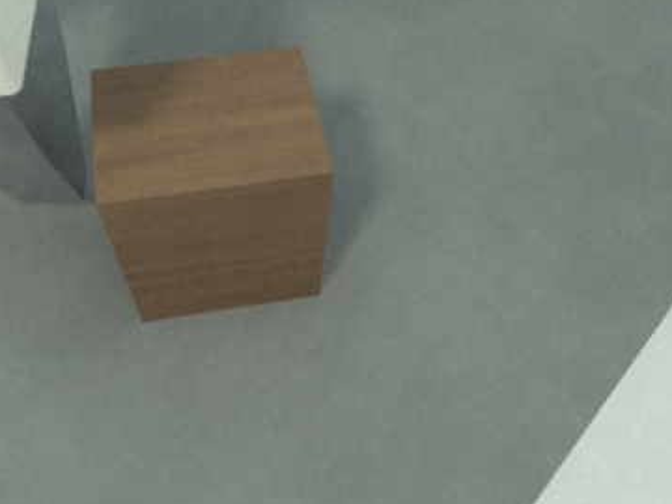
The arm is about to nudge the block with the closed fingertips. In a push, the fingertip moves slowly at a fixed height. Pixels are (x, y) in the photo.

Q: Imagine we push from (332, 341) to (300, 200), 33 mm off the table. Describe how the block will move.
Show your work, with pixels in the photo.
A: In the photo, it goes mostly up.
The center of mass is at (216, 193). Projected to the push's height, it's at (215, 187).
The push's line passes right of the center of mass.
Pushing up, right of the center of mass, turns it counterclockwise.
Answer: It slides, and turns counterclockwise by about 35° (seen from above).
